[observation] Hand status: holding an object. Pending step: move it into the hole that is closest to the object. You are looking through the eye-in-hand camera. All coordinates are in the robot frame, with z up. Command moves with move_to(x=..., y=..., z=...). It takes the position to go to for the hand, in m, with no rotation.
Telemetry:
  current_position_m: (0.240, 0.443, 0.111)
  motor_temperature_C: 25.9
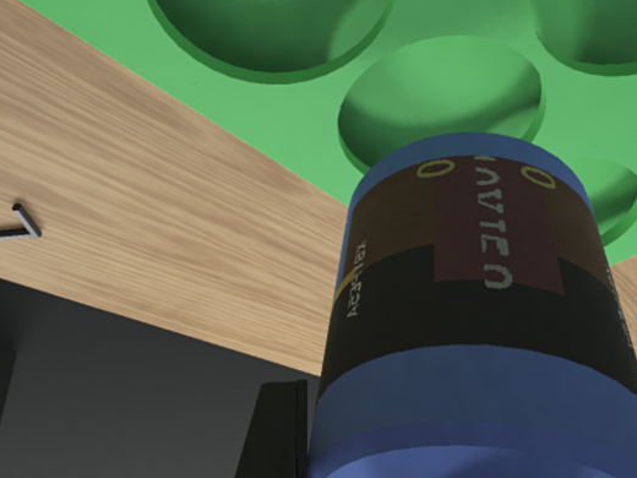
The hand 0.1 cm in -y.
move_to(x=0.240, y=0.442, z=0.111)
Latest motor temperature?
25.9 C
